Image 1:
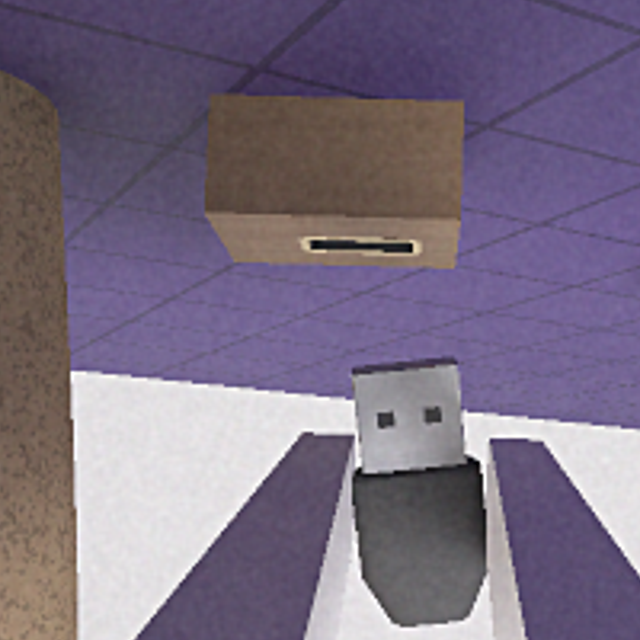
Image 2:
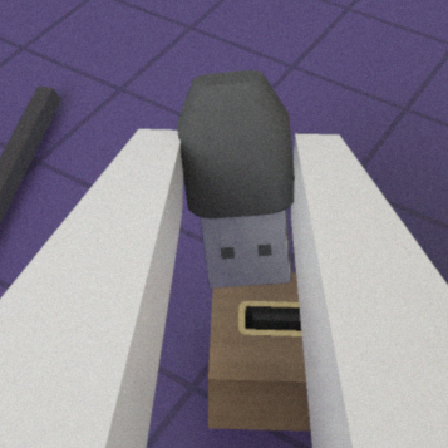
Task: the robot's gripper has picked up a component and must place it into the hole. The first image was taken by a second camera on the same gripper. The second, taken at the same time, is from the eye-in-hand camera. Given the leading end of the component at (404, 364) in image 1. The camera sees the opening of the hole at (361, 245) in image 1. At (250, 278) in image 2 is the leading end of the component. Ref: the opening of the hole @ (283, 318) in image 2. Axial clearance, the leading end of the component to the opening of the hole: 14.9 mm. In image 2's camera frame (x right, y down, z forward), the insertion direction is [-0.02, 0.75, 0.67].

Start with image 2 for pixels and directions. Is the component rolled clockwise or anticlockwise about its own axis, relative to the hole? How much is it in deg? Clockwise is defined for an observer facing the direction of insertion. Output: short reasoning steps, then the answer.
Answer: Across its tip, its midline runs from (209, 281) to (291, 275)
Matched to the hole, that would run from (209, 281) to (291, 275)
So it's rolled about 0°
Answer: 0°
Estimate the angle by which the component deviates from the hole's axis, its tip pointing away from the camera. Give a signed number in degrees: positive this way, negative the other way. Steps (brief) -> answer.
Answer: If it were straight, the component would be seen about 40° from end-on
It's seen about 60° from end-on
Its back end leans 60 - 40 = 20° further from the camera, so its tip points nearer to the camera
Answer: -20
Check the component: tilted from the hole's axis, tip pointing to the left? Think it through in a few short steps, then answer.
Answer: Tip at (250, 278)
30 mm back along its center line: (228, 83)
If it were straight, that would be at (257, 121)
The difference has a component of 34.2 px to the left
At about 7.71 px/mm, that's 34.2 / 7.71 = 4.4 mm
Its back end leans asin(4.4 / 30) = 8° that way, so its tip points to the right
Answer: No
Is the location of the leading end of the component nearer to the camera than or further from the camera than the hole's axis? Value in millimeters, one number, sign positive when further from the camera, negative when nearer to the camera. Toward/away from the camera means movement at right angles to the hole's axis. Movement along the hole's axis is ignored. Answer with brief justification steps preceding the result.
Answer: Image 2: tip at (250, 278), hole at (283, 318)
Image 1: tip at (404, 364), hole at (361, 245)
Let g be the gap along the axis, d the offset away from image 2's camera, and s the offset to the right in image 2
s ≈ -5.4 mm
In image 2 it looks 5.3 mm out along the axis: 0.62 g + 0.78 d + 0.02 s = 5.3
In image 1 it looks 13.1 mm out along the axis: 0.97 g + 0.26 d = 13.1
Solving: g = 14.8 mm, d = -4.8 mm
Answer: -4.8
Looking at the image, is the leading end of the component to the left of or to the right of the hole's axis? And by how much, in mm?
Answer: Left, 5.4 mm
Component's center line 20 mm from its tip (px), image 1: (421, 531)
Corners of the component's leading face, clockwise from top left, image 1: (352, 366), (455, 355), (457, 362), (350, 373)
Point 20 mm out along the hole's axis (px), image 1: (355, 412)
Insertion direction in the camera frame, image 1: [0.03, -1.00, 0.09]
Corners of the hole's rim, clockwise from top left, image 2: (245, 305), (321, 308), (322, 331), (244, 329)
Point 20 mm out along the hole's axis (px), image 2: (290, 232)
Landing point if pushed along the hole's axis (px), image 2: (247, 341)
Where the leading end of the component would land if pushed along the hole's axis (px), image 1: (408, 236)
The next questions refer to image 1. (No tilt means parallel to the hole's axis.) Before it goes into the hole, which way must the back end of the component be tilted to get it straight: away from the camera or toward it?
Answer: The back end must be tilted 20° toward the camera.
